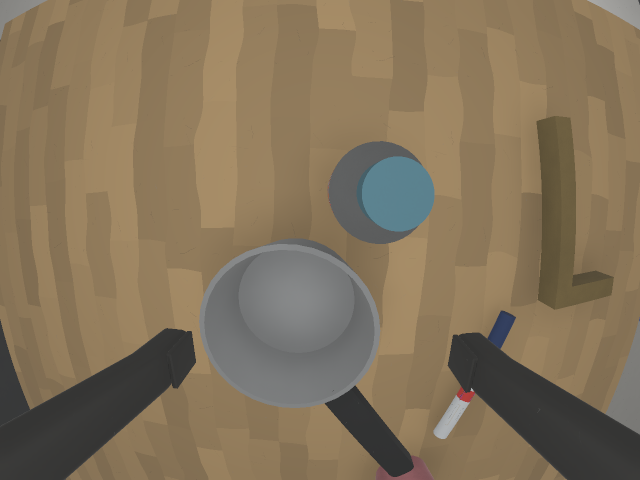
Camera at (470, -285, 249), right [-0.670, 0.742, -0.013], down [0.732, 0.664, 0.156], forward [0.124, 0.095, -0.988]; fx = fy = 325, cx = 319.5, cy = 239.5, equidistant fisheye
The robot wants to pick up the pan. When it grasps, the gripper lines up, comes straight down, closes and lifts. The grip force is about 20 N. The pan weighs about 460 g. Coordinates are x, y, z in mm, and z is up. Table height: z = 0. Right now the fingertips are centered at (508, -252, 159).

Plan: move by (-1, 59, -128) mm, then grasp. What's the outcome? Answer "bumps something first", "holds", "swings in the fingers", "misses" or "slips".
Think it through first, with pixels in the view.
Open fingertips: (326, 315) and (438, 313)
Their height above the table: 31 mm
Way in: clear.
The fingers overlap it by 36 mm from their tips.
Width at the pads: 5 mm
Once gripped, the pads press on it about 5° from head-on.
Weight: about 460 g
Center of mass: (298, 320), 50 mm horizontally from the middle of where it's gripped
The pads can hold that.
Answer: holds

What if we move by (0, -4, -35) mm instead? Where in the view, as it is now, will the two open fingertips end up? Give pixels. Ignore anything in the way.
(216, 303) and (415, 306)

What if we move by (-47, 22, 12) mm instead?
(343, 307) and (590, 295)

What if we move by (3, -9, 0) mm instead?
(170, 334) and (426, 342)

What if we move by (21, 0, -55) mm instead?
(211, 323) and (379, 328)

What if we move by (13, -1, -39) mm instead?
(209, 323) and (396, 328)

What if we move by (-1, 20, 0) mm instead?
(241, 383) and (482, 377)

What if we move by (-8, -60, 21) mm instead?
(43, 215) and (335, 210)

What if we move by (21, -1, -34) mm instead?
(196, 339) and (386, 346)
